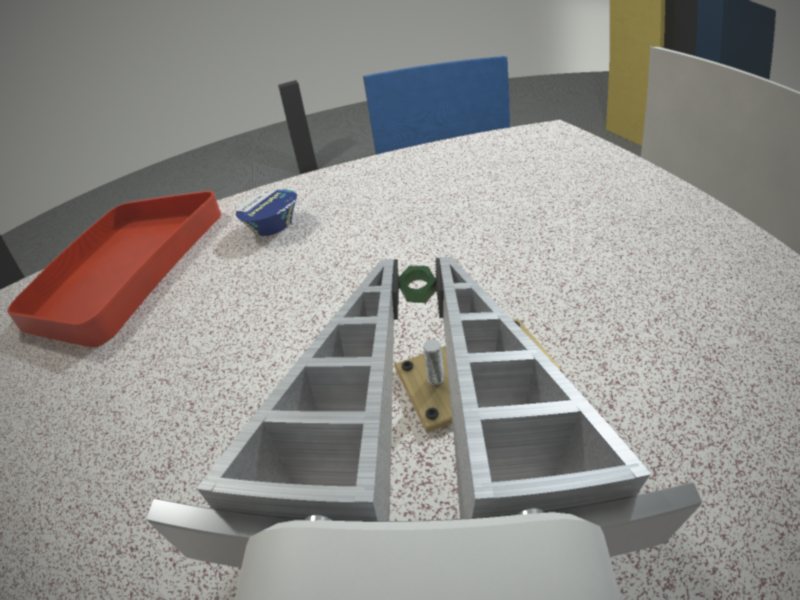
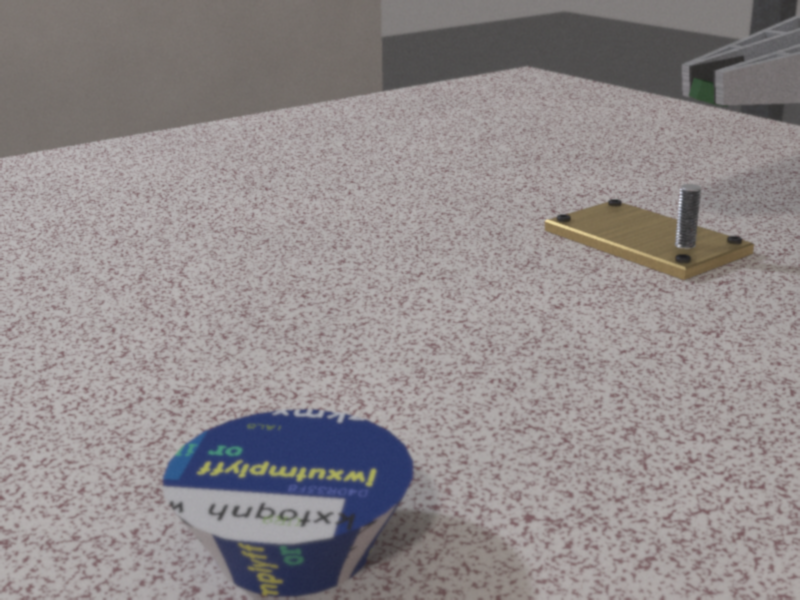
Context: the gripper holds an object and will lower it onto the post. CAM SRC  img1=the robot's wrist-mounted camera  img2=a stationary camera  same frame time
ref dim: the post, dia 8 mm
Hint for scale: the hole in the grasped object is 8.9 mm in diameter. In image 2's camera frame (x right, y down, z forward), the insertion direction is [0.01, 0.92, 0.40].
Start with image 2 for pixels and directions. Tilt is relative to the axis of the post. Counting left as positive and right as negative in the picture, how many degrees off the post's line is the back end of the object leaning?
-12.8°
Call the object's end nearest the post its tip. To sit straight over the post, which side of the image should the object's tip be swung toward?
Right
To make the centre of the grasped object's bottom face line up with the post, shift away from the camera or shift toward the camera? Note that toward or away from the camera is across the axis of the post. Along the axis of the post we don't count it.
Away
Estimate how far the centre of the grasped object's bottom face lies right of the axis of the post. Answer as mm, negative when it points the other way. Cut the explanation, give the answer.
2.9
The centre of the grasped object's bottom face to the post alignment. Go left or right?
Left
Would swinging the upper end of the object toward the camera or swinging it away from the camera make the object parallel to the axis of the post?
Toward
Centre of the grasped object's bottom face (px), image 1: [418, 289]
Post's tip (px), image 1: [431, 345]
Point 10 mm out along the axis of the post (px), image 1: [430, 328]
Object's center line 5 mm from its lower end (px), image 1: [417, 281]
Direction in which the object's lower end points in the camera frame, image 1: [0.12, 0.58, 0.81]
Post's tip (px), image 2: [691, 186]
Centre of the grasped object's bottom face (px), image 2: [707, 101]
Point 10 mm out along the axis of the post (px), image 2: [693, 161]
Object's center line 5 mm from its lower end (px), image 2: [712, 88]
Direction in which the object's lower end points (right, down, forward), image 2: [-0.24, 0.92, 0.31]
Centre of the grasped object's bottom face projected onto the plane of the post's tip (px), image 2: [698, 188]
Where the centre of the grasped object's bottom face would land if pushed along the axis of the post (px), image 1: [426, 348]
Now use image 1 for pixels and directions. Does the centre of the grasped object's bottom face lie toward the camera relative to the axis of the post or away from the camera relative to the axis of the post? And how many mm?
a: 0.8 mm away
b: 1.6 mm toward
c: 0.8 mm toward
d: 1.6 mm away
b
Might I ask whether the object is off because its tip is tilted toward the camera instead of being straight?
No
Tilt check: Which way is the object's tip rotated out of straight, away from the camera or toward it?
The tip is rotated 15.4° away from the camera.
